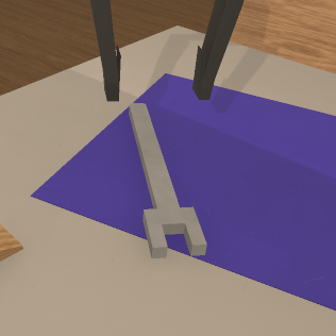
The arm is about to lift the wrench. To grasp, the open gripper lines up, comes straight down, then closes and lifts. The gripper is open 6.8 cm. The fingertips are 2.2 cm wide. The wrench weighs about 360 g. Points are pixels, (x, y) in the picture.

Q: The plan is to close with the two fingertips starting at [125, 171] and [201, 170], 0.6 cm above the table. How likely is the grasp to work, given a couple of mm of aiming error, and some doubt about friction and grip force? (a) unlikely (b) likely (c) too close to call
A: b
